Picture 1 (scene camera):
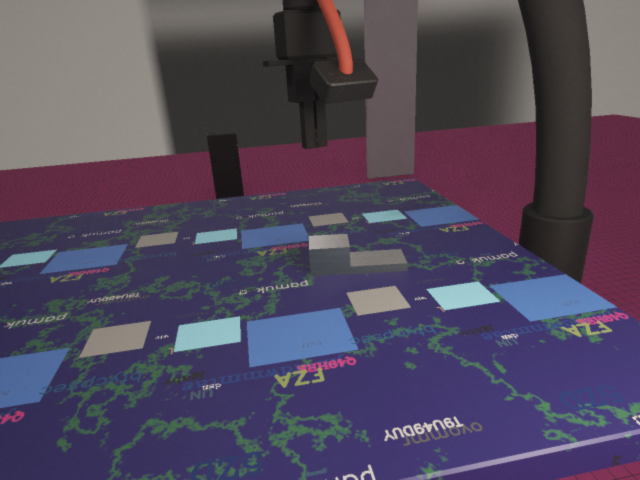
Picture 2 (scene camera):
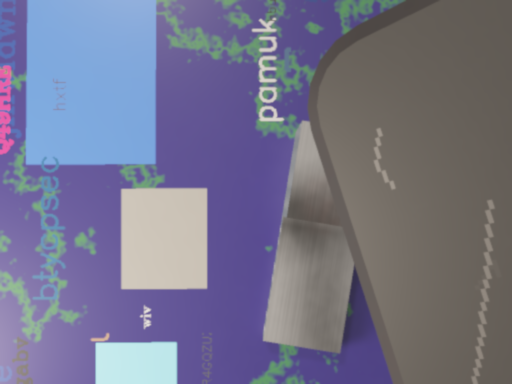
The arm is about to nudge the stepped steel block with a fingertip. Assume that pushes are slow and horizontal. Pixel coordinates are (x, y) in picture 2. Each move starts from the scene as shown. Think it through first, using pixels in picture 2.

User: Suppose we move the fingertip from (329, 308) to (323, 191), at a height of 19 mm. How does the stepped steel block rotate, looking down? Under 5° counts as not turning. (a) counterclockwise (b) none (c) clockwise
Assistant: Center of mass: (324, 209)
Looking along the push, its line passes 1 mm left of the center of mass.
That leaves almost no lever to turn it.
Answer: b

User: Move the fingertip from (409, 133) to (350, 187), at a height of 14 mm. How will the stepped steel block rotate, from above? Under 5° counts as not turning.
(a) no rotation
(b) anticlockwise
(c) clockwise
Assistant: Center of mass: (324, 209)
Looking along the push, its line passes 1 mm left of the center of mass.
The fingertip meets that side 51° from head-on, so it slides along it, and the force ends up right of the center of mass.
That turns it counterclockwise.
Answer: b
